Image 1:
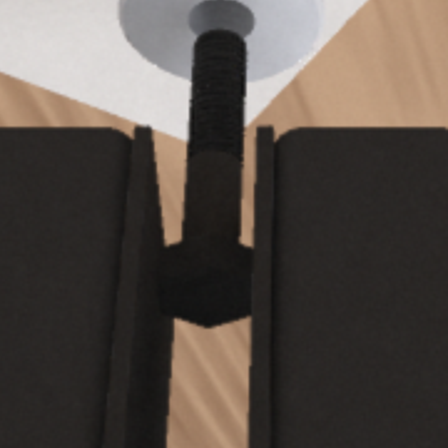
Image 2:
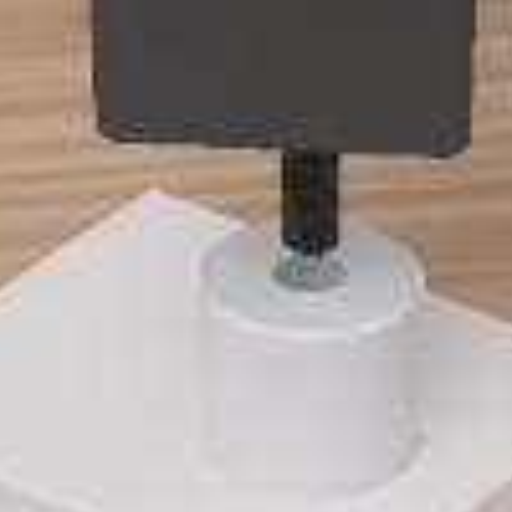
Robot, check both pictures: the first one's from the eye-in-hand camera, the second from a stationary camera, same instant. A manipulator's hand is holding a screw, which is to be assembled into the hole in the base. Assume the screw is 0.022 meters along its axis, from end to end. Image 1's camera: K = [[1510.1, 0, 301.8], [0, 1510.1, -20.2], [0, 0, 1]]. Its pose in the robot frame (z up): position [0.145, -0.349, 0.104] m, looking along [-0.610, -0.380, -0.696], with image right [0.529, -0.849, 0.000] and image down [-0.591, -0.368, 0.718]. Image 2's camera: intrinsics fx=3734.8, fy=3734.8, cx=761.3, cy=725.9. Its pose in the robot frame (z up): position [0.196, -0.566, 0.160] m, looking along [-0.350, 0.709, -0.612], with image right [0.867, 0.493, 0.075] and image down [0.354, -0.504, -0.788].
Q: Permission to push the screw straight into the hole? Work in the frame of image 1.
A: Yes. It's lined up and straight, so slide it straight in.

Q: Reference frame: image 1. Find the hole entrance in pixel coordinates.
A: [221, 21]

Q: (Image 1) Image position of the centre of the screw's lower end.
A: [220, 45]

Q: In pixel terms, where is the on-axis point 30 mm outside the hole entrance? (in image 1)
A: [202, 388]

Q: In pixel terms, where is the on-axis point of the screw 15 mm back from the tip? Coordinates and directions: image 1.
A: [212, 215]

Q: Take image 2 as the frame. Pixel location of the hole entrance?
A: [309, 273]

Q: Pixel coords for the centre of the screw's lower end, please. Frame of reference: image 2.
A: [310, 241]

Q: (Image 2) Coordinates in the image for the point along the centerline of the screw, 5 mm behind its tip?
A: [310, 175]

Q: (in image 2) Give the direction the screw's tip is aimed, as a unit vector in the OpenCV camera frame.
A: [-0.07, 0.79, 0.61]

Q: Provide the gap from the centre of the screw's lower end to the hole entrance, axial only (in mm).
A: 2.5

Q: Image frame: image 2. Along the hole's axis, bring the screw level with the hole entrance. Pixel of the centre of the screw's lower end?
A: [310, 273]

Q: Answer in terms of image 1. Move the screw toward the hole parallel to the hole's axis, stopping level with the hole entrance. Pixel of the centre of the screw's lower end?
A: [221, 20]

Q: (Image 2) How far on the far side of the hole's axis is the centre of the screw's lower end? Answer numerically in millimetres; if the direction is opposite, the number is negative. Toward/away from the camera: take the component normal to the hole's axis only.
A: 0.0

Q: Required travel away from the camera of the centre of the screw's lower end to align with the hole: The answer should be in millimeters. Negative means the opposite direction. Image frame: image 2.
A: 0.0
